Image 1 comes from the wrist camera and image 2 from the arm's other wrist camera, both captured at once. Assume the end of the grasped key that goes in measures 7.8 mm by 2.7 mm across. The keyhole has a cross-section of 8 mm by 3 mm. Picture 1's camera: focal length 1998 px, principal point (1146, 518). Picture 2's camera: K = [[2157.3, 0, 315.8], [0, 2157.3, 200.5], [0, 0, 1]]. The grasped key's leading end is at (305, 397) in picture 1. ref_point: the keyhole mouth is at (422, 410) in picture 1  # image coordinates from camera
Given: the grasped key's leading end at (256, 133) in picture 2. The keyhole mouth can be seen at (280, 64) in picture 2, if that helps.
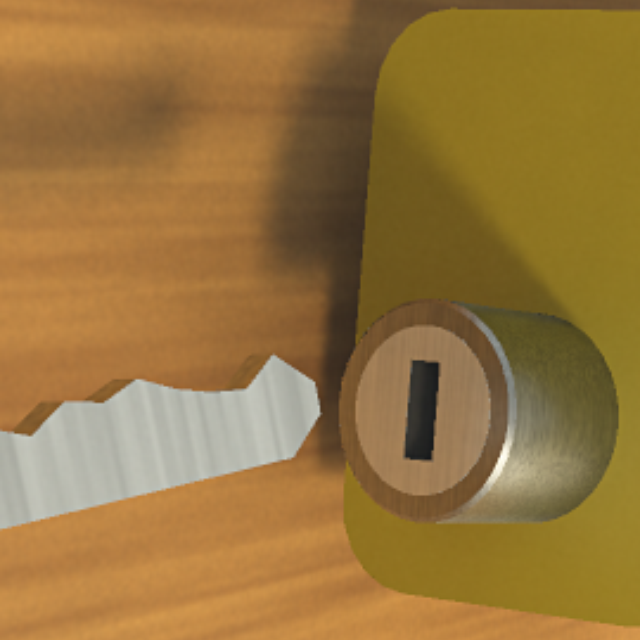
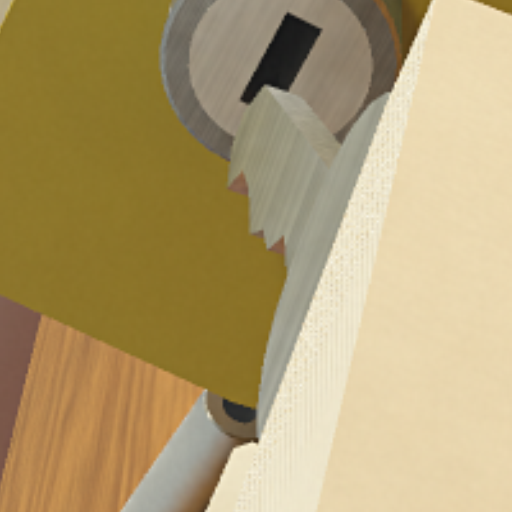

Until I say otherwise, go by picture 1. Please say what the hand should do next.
Swing the grasped key's back end 14 deg toward the top of the picture and 7 deg toward the viewer, pivoting on its tip. Twist it 6 deg clockwise, as seen from its back end. Shift the grasped key 0.0009 m away from the viewer. Then guide it straight in.
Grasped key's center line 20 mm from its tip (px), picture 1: (49, 453)
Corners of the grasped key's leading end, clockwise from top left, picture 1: (291, 382), (314, 382), (320, 413), (297, 413)
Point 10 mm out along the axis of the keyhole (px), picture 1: (328, 404)
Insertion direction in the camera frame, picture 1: [0.37, 0.00, 0.93]
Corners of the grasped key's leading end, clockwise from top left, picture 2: (244, 112), (280, 124), (268, 155), (232, 143)
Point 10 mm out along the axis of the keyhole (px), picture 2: (273, 117)
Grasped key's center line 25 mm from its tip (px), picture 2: (324, 233)
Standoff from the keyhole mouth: 0.0132 m
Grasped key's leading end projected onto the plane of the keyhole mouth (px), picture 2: (267, 63)
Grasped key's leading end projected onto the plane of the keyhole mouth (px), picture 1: (431, 407)
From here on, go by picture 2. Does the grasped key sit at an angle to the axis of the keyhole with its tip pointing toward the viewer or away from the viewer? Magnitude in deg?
Away, 11 deg
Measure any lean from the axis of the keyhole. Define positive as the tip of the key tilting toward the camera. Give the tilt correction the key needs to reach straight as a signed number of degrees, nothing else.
11
